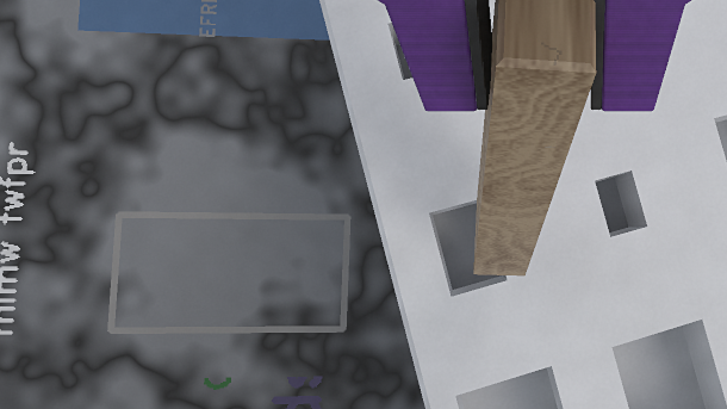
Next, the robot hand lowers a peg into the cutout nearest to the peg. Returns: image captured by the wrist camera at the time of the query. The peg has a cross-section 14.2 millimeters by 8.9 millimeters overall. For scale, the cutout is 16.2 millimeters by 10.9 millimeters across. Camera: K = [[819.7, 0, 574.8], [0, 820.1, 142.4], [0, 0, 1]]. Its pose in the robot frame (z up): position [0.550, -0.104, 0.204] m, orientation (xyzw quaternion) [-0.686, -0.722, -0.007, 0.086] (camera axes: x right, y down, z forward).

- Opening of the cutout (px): [468, 246]
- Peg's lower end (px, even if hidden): [500, 236]
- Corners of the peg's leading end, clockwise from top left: [480, 200], [522, 202], [521, 273], [477, 271]
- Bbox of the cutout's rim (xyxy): [428, 197, 507, 296]
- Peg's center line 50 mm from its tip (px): [523, 120]
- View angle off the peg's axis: 17 degrees
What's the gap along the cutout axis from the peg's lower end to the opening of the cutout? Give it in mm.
Unclear when looking along the axis: roughly 0 to 17 mm. A look from the side would help.
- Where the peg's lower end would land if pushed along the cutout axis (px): [498, 236]
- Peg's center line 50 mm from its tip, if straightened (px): [519, 238]
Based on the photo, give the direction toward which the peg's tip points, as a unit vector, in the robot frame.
[0.28, 0.00, -0.96]
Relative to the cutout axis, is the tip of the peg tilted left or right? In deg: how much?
Left, 1 degree
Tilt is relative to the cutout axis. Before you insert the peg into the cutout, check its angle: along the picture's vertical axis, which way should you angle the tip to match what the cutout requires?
Up
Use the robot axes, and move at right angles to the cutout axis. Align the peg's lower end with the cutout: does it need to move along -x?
No
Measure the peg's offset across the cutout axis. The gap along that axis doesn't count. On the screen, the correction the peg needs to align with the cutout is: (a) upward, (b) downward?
(b) downward
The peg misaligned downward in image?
No
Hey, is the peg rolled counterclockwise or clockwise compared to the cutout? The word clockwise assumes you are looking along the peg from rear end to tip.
Clockwise
